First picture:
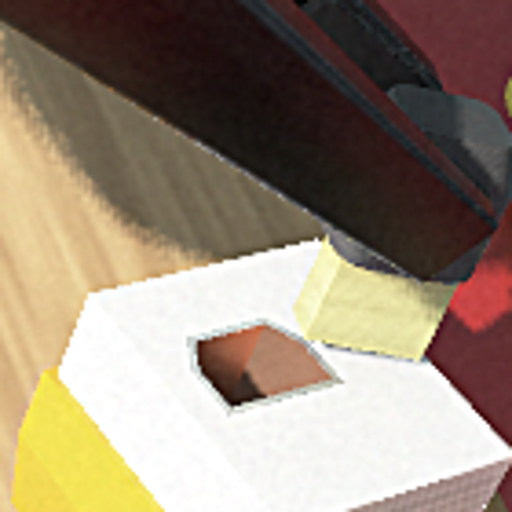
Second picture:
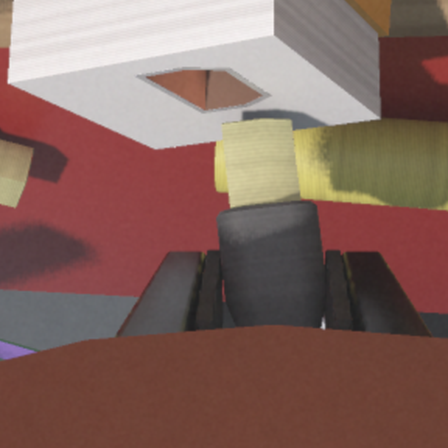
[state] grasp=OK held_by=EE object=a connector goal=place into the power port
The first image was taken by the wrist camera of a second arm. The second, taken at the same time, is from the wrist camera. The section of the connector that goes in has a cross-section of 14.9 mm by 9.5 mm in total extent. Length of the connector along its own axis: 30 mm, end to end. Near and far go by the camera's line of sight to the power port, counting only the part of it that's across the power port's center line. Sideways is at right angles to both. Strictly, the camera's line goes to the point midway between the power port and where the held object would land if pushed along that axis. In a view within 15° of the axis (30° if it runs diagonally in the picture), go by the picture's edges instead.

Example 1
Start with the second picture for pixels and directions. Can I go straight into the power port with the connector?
Not yet. Swing the connector's rear end 7° to the left and 3° nearer to the camera, pivoting on its tip. Roll it 26° anticlockwise, as seen from its rear end. Shift the connector 6.4 mm to the left and 12.1 mm nearer to the camera. Then guide it straight in.
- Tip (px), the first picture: (350, 326)
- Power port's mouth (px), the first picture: (256, 362)
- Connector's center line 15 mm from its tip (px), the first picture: (401, 222)
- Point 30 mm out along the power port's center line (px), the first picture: (349, 162)
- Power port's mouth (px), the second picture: (210, 88)
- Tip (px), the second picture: (256, 130)
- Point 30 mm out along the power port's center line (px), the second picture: (206, 320)
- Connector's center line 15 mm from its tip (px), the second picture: (269, 235)
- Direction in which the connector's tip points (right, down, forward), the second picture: [-0.12, -0.98, 0.19]
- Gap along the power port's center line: 2.1 mm
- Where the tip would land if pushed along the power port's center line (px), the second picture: (256, 117)
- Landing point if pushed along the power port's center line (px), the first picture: (344, 339)
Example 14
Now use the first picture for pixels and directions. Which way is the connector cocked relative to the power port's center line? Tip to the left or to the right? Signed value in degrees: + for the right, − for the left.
0
